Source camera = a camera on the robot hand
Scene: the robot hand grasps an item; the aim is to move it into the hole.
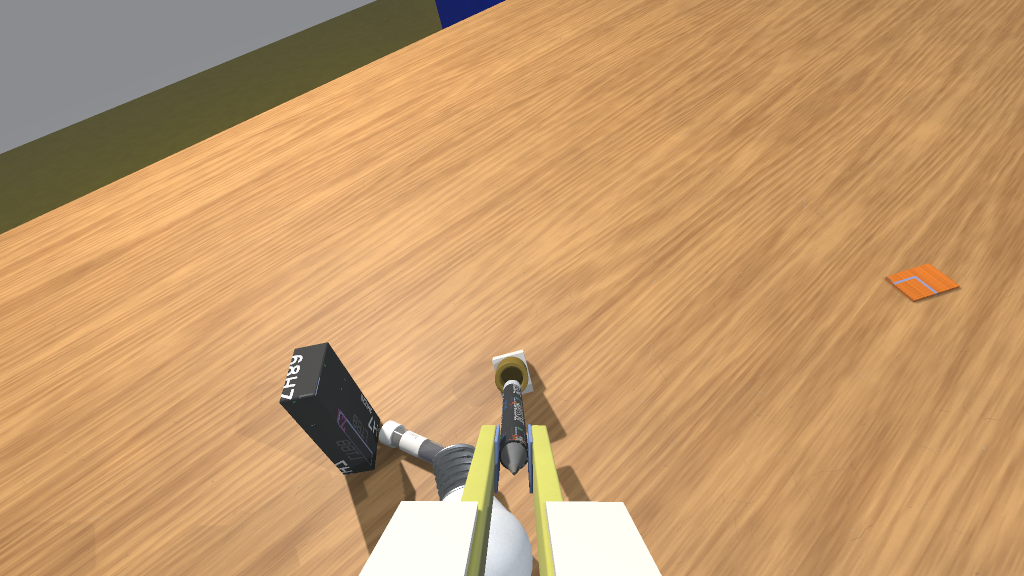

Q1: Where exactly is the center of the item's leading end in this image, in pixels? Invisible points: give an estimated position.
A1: (512, 388)
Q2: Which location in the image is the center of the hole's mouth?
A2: (511, 378)
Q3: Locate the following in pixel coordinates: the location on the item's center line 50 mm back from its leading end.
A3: (512, 407)
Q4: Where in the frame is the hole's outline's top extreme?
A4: (511, 367)
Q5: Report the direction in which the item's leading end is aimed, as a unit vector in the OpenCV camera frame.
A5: [0.00, 0.02, 1.00]
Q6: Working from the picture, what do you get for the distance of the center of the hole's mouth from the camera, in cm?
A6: 30.2 cm
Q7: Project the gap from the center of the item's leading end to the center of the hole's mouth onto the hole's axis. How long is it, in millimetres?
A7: Unclear from nearly end-on: probably 0 to 23 mm. A side view would settle it.
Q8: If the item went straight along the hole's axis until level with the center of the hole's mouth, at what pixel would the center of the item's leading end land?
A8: (512, 383)
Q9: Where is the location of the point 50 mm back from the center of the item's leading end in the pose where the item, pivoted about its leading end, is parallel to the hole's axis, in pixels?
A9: (511, 407)
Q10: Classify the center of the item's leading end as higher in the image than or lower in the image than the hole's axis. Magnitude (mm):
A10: lower, 3 mm
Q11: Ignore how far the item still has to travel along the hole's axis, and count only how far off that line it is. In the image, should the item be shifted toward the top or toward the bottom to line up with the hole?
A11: Toward the top
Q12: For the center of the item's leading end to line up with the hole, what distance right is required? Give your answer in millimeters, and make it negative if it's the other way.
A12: 0
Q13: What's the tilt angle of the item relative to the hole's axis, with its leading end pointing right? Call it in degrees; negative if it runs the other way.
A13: -1
